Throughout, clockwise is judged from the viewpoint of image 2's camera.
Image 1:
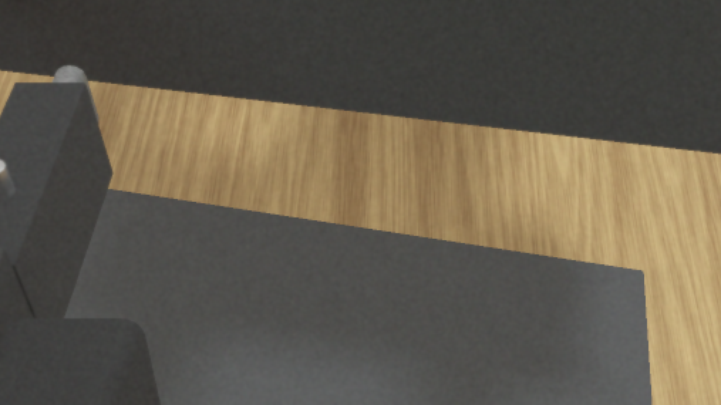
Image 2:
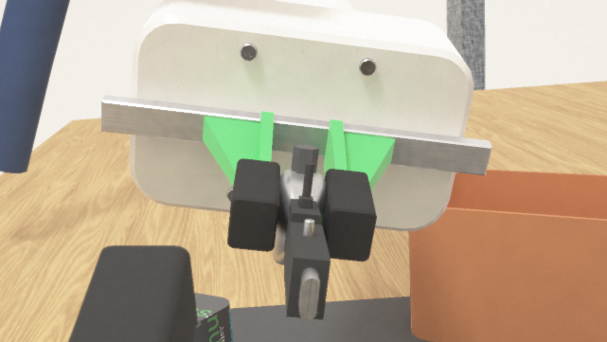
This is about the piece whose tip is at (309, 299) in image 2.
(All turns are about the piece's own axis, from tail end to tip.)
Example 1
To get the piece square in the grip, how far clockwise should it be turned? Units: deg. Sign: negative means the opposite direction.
0.4
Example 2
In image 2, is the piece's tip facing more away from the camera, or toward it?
Toward
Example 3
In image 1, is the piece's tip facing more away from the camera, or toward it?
Away
